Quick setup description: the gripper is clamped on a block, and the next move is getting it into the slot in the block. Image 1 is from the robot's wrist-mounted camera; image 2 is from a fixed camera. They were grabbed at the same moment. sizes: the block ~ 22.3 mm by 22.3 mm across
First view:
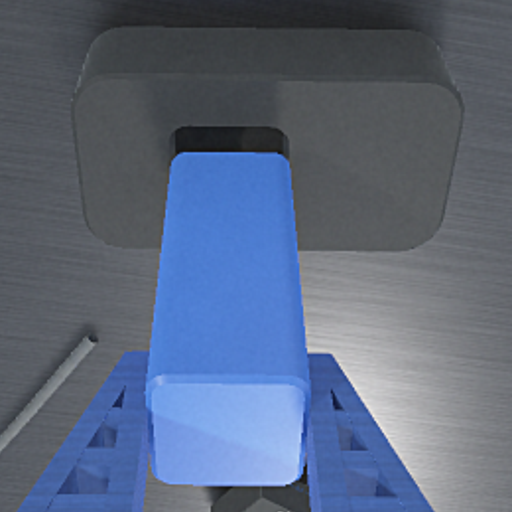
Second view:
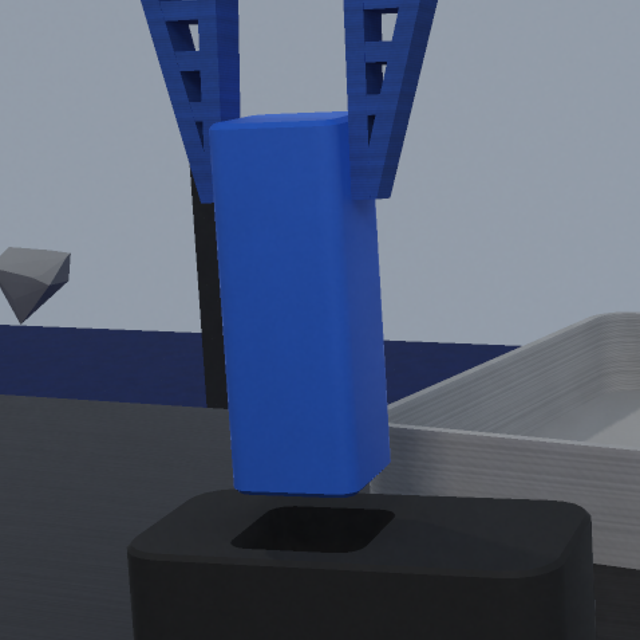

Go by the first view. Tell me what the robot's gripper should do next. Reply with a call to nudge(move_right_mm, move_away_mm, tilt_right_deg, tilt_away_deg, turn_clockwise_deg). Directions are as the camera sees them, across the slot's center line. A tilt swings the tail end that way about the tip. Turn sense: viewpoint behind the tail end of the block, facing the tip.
nudge(-0.3, 0.4, 0, 0, 0)
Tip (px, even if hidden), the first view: (230, 202)
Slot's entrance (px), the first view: (228, 181)
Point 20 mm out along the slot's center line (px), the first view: (227, 237)
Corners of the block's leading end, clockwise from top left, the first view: (174, 153), (285, 155), (280, 247), (178, 246)
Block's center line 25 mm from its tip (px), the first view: (229, 280)
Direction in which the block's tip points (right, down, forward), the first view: [0.00, -0.67, 0.74]
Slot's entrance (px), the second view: (314, 528)
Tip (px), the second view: (314, 478)
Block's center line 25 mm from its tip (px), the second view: (304, 333)
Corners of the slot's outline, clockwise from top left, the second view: (222, 547), (274, 505), (401, 510), (358, 554)
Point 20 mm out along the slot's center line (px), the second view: (307, 413)
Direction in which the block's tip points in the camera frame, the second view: [0.06, 0.99, 0.12]
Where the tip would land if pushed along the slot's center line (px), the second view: (317, 527)
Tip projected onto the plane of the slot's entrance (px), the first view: (230, 179)
